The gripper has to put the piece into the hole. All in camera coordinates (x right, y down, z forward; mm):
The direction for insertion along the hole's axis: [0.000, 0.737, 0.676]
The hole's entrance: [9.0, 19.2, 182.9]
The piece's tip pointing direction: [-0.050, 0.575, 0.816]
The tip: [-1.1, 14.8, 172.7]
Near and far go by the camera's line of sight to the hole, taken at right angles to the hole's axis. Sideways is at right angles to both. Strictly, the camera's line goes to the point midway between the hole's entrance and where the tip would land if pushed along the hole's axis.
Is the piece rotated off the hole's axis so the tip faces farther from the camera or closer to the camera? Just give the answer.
Farther
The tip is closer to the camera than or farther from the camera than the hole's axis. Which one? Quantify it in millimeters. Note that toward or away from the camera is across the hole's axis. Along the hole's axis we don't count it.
Closer, 4.9 mm
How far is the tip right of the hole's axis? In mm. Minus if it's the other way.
-9.9
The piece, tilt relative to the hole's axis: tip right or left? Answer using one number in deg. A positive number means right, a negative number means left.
-3
